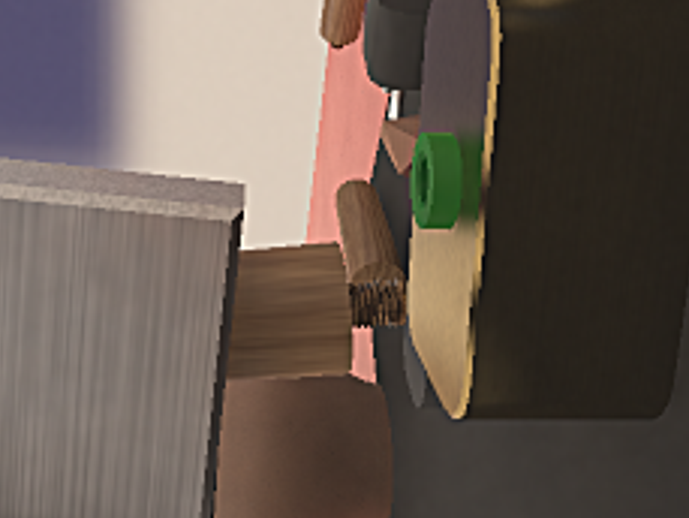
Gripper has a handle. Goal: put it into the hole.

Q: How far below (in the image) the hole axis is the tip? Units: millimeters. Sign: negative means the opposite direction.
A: +20.1
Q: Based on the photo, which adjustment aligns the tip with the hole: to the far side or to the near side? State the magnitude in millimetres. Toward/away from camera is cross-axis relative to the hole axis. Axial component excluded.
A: Near side, 6.5 mm
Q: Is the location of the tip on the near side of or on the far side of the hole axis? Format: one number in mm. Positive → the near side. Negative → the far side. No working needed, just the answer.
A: -6.5
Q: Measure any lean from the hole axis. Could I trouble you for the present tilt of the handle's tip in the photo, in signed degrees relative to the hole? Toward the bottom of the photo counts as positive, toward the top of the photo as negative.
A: -5.2°
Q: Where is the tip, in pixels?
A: (402, 302)
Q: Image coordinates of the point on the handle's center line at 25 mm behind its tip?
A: (255, 313)
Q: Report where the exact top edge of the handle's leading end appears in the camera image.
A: (400, 279)
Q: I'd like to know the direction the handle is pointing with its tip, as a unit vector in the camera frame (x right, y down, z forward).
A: [1.00, -0.07, 0.05]
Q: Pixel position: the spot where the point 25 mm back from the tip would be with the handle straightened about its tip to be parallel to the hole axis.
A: (254, 300)
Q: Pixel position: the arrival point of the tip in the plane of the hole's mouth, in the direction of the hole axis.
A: (412, 302)
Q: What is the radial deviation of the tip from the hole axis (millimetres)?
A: 21.2 mm
